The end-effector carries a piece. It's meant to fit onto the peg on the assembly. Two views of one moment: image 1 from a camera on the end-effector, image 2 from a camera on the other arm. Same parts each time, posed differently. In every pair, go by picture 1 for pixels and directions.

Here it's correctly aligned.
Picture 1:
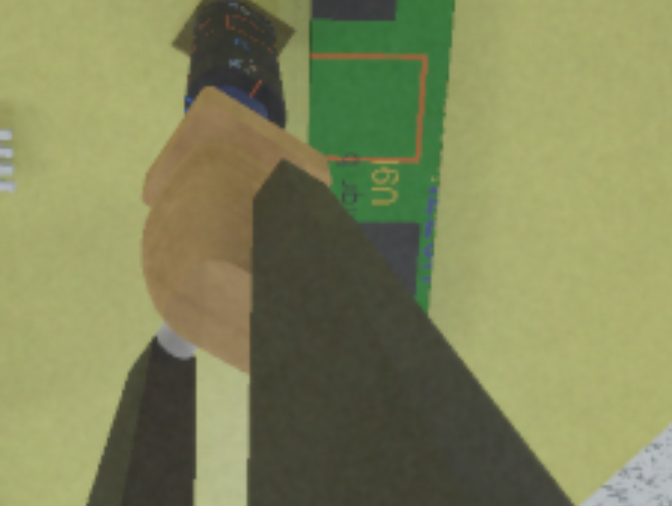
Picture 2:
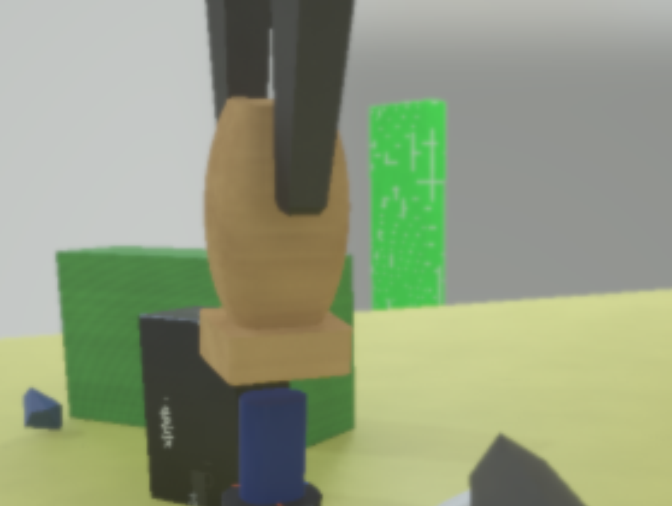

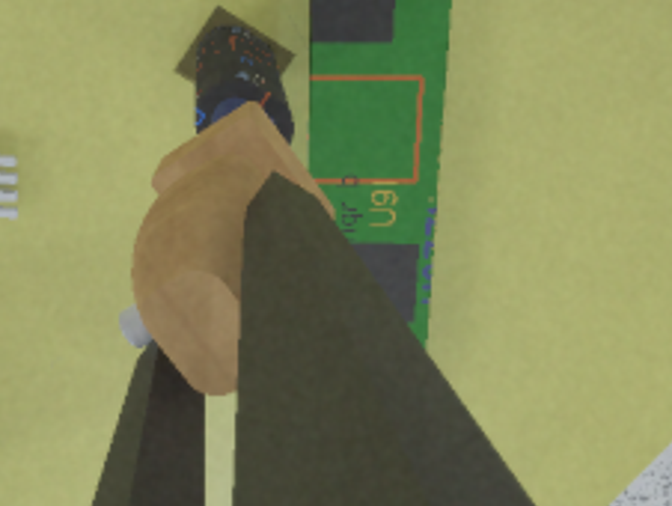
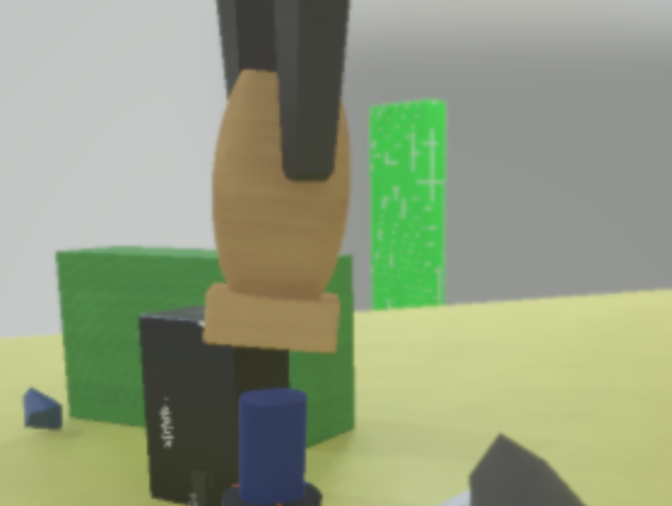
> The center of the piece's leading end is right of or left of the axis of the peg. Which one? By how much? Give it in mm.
Left, 0.9 mm

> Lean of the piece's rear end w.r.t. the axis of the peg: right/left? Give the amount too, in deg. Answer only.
Left, 8.5°

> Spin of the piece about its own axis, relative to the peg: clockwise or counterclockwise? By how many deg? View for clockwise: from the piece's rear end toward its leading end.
Clockwise, 21.4°

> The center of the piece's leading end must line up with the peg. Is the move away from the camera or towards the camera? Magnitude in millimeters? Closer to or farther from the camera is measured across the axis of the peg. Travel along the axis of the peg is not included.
Towards, 1.3 mm

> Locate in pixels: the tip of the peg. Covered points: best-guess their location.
(249, 158)

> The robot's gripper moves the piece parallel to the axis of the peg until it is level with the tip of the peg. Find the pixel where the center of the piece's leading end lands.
(245, 165)

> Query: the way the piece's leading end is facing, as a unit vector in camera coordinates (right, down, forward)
[0.12, -0.34, 0.93]

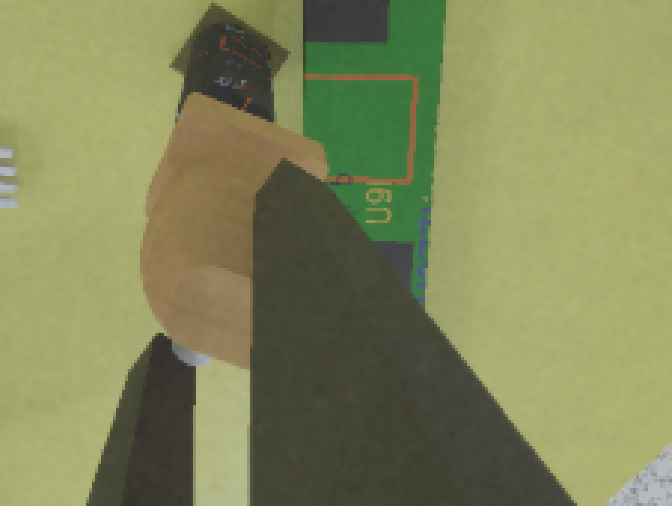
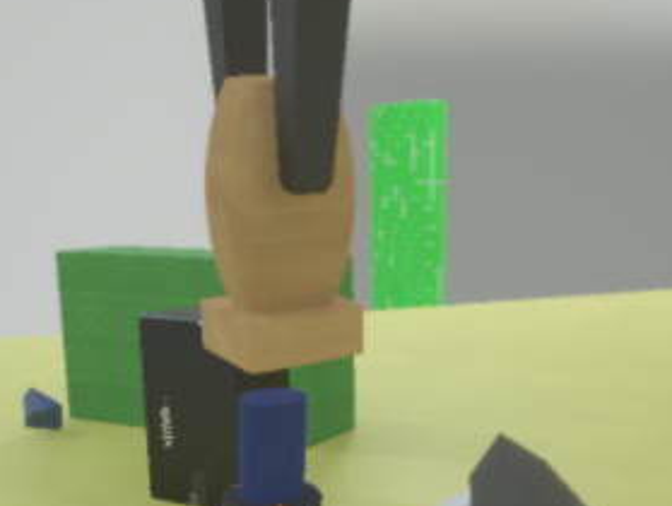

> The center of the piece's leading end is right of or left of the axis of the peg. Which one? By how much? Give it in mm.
Right, 2.2 mm

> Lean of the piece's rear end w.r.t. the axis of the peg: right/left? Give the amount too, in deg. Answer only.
Right, 1.2°

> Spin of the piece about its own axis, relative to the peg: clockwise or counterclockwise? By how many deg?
Counterclockwise, 9.7°

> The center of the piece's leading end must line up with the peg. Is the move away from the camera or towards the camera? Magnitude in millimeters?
Away, 4.0 mm

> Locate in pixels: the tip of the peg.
(222, 167)

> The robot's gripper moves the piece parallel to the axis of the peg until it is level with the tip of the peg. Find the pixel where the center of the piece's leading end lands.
(236, 147)

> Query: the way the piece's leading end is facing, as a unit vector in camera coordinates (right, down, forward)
[0.01, -0.36, 0.93]

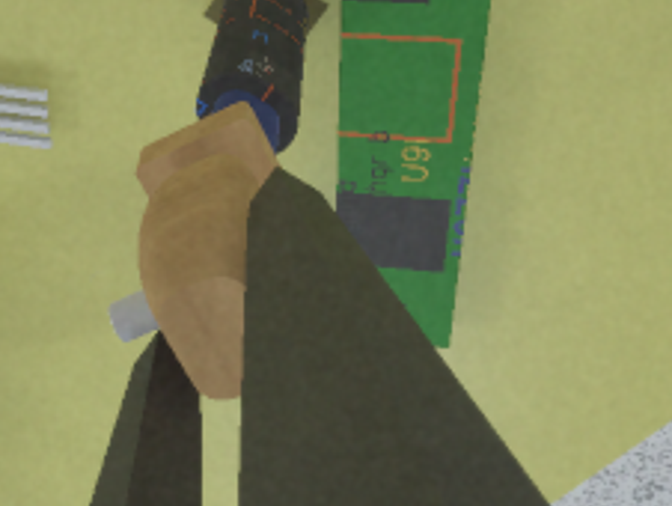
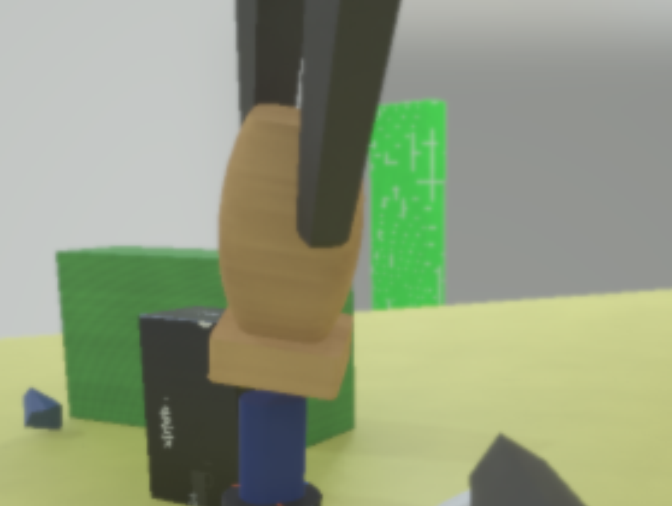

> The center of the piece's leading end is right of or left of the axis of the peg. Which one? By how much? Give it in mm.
Left, 1.7 mm

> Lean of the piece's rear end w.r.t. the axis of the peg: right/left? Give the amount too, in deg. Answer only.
Right, 4.1°

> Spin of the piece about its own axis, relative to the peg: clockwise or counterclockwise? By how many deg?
Clockwise, 30.7°

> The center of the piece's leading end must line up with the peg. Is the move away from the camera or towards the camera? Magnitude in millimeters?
Away, 0.3 mm

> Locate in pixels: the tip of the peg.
(236, 171)

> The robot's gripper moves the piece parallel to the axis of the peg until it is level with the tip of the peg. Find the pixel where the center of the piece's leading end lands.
(227, 168)

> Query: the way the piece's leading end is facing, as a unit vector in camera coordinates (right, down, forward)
[0.01, -0.36, 0.93]

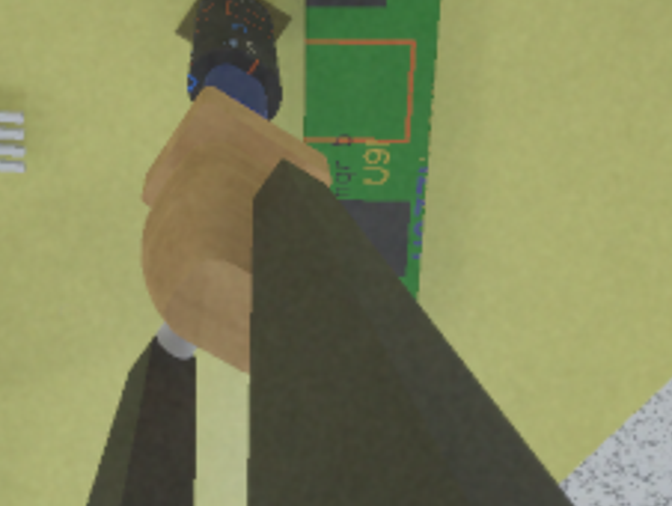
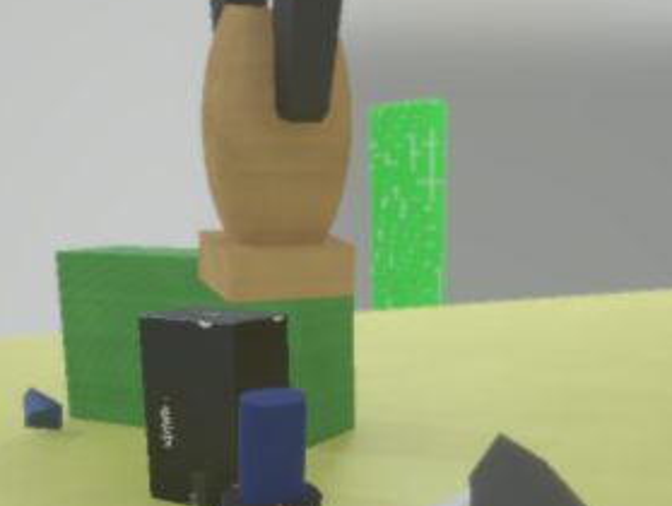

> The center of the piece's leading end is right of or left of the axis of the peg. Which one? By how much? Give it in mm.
Right, 0.2 mm

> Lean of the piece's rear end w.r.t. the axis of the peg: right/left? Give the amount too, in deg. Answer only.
Right, 0.1°

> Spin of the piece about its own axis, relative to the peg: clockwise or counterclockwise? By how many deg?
0.0°

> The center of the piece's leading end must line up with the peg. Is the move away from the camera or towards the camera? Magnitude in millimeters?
0.0 mm

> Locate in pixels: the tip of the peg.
(234, 124)

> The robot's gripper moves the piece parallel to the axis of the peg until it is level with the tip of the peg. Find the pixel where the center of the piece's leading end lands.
(235, 124)

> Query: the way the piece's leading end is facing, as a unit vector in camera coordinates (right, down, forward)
[0.01, -0.36, 0.93]
